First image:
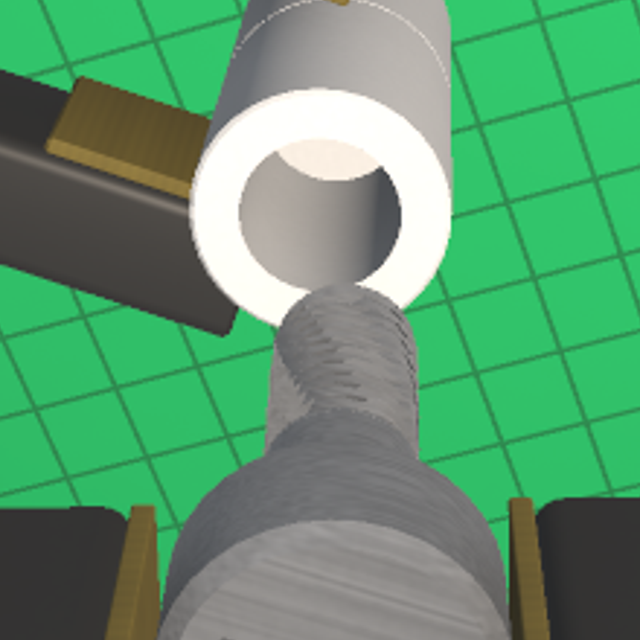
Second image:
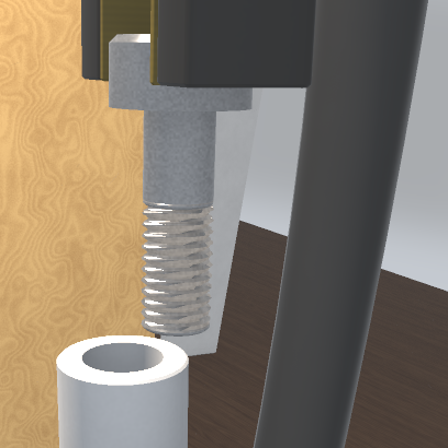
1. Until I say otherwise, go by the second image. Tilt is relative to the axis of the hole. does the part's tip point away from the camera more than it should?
no
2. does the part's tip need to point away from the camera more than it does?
yes
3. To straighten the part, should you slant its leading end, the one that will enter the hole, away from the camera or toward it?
away
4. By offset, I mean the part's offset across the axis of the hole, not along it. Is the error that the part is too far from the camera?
Yes
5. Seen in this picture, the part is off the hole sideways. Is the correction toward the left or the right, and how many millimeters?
Toward the left, 8.9 mm
